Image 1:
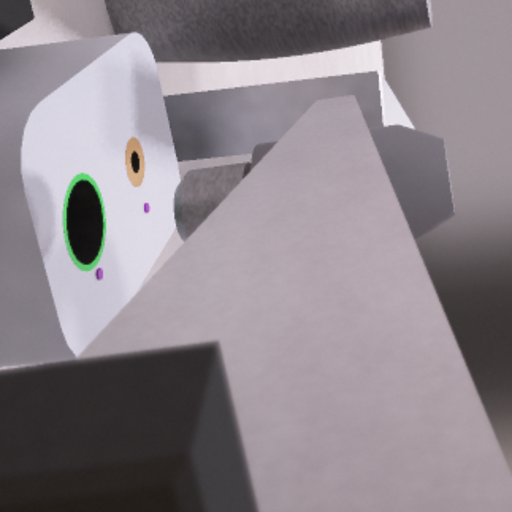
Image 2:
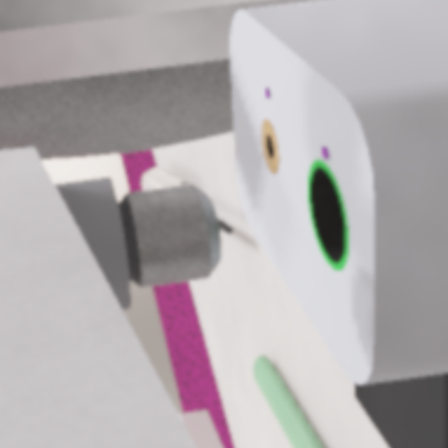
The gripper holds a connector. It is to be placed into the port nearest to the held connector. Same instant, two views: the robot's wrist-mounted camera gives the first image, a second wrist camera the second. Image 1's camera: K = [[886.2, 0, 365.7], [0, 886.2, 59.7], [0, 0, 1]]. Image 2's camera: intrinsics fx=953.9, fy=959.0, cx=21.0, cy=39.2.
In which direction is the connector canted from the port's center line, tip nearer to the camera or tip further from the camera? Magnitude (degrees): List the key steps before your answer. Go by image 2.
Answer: If it were straight, the connector would be seen about 78° from end-on
It's seen about 80° from end-on
Its rear end leans 80 - 78 = 2° further from the camera, so its tip points nearer to the camera
So: Nearer, 2°

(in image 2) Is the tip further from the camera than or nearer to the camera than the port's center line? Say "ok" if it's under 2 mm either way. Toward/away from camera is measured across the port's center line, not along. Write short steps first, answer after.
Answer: Image 2: tip at [213, 228], port at [327, 214]
Image 1: tip at [183, 212], port at [85, 221]
Let g be the gap along the axis, d the offset away from image 2's camera, and s the offset downward in image 2
s ≈ -0.1 mm
In image 2 it looks 16.1 mm out along the axis: 0.95 g + 0.32 d = 16.1
In image 1 it looks 0.2 mm across the axis (down is positive): -0.8 d - 0.6 s = 0.2
Solving: g = 17.0 mm, d = -0.2 mm
So: ok

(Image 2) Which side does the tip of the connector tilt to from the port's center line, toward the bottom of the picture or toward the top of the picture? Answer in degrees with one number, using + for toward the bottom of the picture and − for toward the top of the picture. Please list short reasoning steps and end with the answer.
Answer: Tip at [213, 228]
10 mm back along its center line: [146, 238]
If it were straight, that would be at [146, 237]
The difference has a component of 0.2 px toward the bottom of the picture
At about 7.05 px/mm, that's 0.2 / 7.05 = 0.0 mm
Its rear end leans asin(0.0 / 10) = 0° that way
So: 0
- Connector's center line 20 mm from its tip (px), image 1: [301, 196]
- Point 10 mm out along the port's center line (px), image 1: [142, 215]
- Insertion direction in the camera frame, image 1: [-0.99, 0.12, 0.11]
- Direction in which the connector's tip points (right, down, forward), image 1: [-0.99, 0.15, 0.09]
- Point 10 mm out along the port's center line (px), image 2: [260, 223]
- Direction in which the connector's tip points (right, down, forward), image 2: [0.99, -0.13, 0.01]
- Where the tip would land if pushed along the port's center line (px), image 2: [327, 213]
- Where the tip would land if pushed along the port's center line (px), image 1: [85, 222]

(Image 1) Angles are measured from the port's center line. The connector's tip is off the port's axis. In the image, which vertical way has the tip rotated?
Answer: Down

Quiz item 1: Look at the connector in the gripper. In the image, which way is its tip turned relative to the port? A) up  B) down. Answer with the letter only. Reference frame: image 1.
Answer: B
